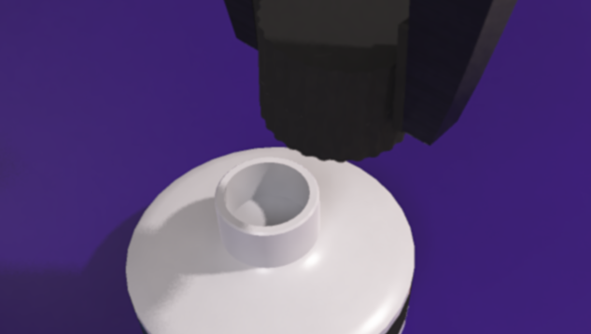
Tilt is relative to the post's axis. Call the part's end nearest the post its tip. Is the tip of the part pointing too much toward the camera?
No

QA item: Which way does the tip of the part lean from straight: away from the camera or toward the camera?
The tip leans 1.6° away from the camera.

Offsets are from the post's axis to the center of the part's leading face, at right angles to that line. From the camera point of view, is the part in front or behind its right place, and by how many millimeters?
In front, 11.6 mm

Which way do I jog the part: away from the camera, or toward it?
away

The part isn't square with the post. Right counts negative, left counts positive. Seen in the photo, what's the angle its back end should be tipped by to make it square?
2.8°

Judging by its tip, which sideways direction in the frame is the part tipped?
Left

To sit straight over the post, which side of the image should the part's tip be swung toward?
Right

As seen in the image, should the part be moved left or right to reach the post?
Left

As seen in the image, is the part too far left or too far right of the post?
Too far right

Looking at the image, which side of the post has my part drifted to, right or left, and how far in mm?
Right, 15.7 mm
